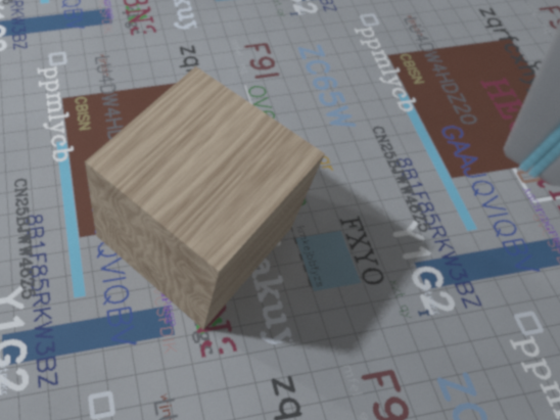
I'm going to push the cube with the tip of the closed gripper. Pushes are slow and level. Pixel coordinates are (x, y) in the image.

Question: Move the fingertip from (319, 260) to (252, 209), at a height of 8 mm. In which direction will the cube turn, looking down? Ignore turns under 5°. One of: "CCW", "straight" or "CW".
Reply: CCW
